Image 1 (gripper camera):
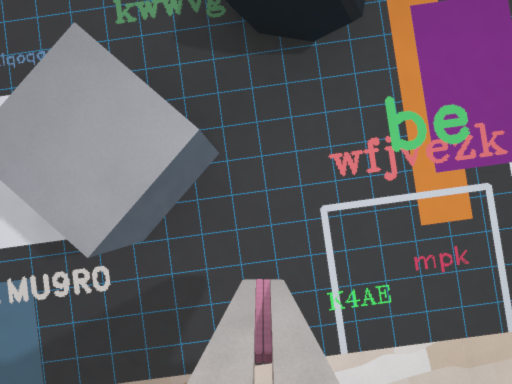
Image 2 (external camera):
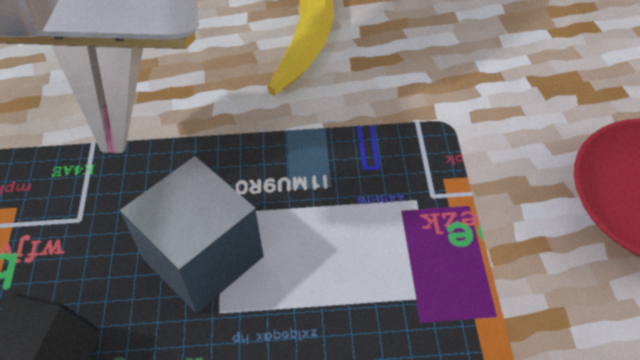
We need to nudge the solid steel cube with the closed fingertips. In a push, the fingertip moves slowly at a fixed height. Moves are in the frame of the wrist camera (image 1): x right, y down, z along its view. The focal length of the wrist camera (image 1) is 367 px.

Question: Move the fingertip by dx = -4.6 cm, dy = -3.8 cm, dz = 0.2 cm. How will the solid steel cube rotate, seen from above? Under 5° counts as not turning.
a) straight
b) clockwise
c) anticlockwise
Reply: a

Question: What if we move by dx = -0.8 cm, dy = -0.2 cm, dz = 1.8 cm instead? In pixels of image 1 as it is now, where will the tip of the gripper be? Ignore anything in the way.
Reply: (242, 266)

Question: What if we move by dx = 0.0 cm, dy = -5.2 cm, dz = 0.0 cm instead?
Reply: (263, 128)

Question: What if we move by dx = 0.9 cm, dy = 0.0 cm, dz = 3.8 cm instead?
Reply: (281, 261)

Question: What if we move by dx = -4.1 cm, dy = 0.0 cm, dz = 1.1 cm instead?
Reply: (152, 276)

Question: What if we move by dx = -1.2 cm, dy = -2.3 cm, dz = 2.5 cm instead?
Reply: (232, 211)
